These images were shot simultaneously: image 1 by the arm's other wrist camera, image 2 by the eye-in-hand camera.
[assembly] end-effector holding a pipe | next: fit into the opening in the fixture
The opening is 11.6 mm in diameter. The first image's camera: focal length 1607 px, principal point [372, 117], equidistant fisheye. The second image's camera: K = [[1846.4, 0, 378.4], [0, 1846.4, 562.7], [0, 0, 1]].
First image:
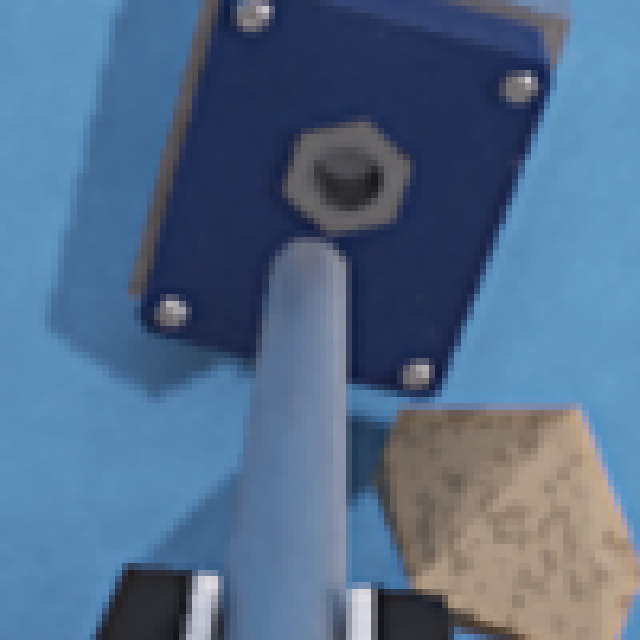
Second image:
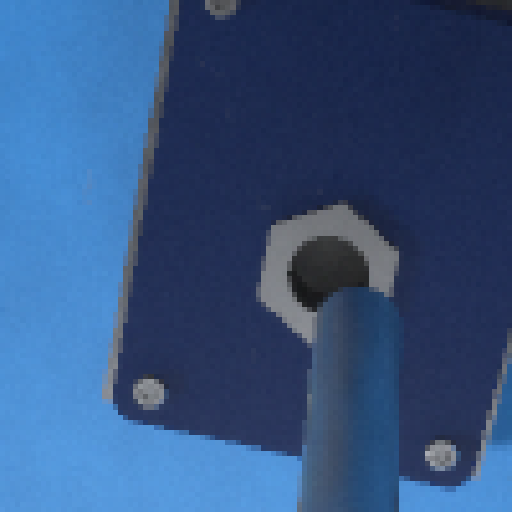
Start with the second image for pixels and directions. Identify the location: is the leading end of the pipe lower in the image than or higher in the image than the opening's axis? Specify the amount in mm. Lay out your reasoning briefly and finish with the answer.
Tip at [358, 324], opening at [328, 275]
Gap along the axis ≈ 30.1 mm
Pushed straight in, it lands at [362, 268]
Its miss has a component of 7.3 px toward the top of the picture
Scale that way ≈ 6.94 px/mm
Offset = 7.3 / 6.94 = 1.1 mm
Final answer: higher, 1.1 mm
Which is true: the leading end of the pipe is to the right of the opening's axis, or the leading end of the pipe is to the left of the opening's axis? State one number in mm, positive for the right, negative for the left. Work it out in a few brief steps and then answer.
Tip at [358, 324], opening at [328, 275]
Gap along the axis ≈ 30.1 mm
Pushed straight in, it lands at [362, 268]
Its miss has a component of 34.0 px to the right
Scale that way ≈ 7.05 px/mm
Offset = 34.0 / 7.05 = 4.8 mm
Final answer: 4.8
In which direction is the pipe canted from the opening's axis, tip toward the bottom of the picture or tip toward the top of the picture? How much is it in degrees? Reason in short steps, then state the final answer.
Tip at [358, 324]
30 mm back along its center line: [351, 450]
If it were straight, that would be at [353, 395]
The difference has a component of 56.8 px toward the bottom of the picture
At about 8.46 px/mm, that's 56.8 / 8.46 = 6.7 mm
Its tail end leans asin(6.7 / 30) = 13° that way, so its tip points toward the top of the picture
Final answer: up, 13 deg
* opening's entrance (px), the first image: [347, 179]
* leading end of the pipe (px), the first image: [308, 274]
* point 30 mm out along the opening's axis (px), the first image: [342, 270]
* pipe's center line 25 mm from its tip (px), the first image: [303, 330]
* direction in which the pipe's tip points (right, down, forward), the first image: [-0.01, -0.19, 0.98]
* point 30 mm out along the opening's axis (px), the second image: [320, 332]
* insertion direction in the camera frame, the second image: [0.01, -0.38, 0.92]
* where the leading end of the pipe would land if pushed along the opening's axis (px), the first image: [317, 183]
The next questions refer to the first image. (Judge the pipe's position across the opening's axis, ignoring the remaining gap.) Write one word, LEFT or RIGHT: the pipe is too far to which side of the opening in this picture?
LEFT
